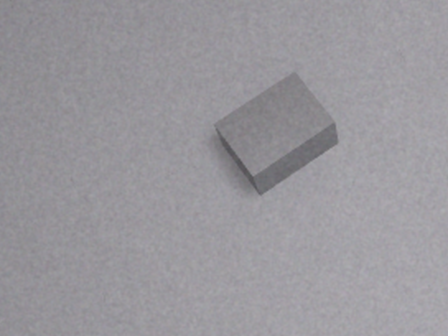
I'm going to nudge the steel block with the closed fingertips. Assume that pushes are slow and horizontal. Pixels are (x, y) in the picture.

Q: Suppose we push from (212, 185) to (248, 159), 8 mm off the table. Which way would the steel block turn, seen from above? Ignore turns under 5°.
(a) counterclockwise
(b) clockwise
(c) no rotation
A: c
